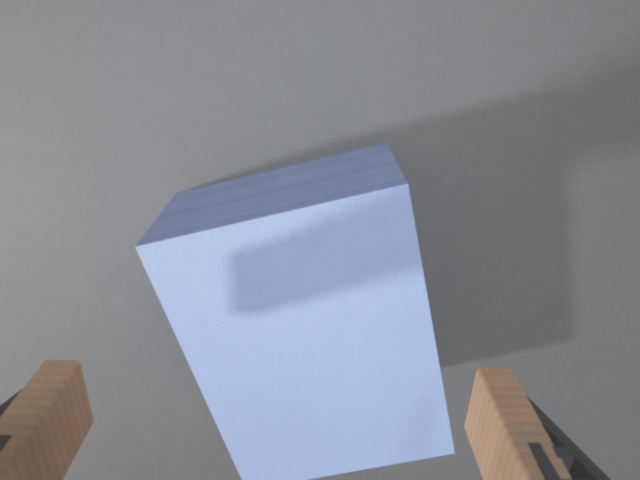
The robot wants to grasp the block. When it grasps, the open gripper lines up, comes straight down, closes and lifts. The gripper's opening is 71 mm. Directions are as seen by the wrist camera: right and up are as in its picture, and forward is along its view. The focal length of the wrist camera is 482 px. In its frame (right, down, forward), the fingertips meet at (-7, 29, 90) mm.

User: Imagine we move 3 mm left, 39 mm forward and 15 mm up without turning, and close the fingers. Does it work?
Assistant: No.

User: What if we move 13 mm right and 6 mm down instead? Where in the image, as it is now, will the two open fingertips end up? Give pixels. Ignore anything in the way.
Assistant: (158, 424) and (538, 430)

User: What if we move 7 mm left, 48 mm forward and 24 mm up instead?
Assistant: (143, 253) and (391, 259)
